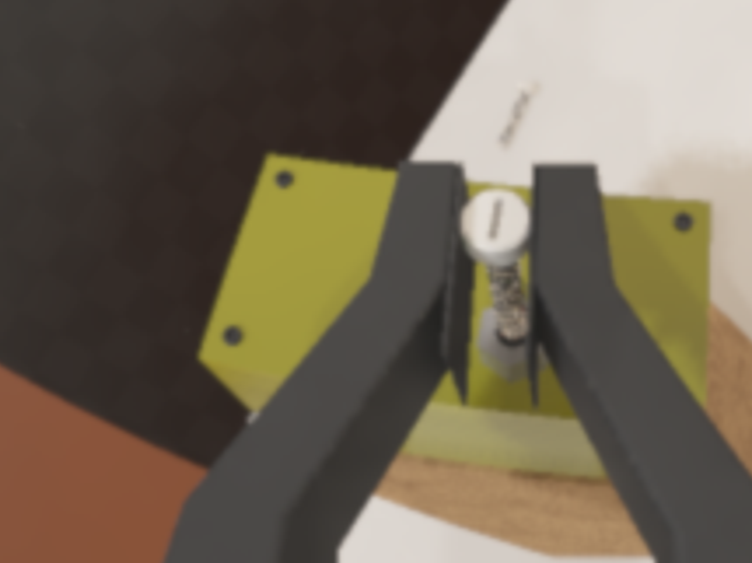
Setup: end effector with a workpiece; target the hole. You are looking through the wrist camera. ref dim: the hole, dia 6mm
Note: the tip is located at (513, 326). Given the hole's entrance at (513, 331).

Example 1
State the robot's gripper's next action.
It's lined up and straight, so guide it straight in.
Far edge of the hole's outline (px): (510, 315)
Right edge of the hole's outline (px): (530, 328)
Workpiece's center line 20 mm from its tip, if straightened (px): (504, 274)
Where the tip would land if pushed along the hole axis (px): (513, 330)
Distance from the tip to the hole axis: 0.2 mm
